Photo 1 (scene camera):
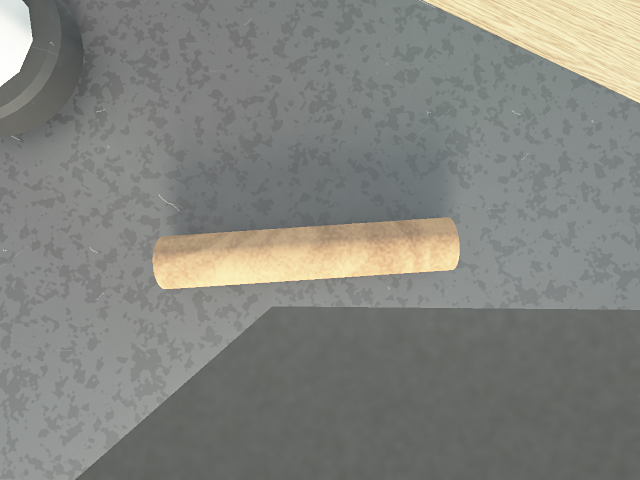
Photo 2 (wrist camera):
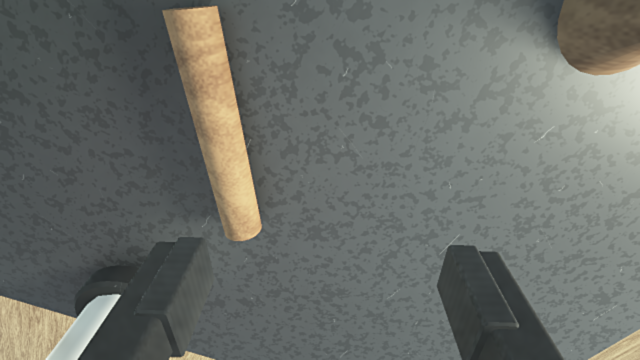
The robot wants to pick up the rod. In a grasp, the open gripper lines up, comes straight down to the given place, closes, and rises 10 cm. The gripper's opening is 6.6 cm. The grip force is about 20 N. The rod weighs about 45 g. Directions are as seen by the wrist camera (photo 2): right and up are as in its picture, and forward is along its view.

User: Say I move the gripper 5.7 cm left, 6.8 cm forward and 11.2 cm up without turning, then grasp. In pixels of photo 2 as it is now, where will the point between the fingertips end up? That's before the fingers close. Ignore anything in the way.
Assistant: (207, 1)

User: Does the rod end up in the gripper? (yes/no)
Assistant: yes
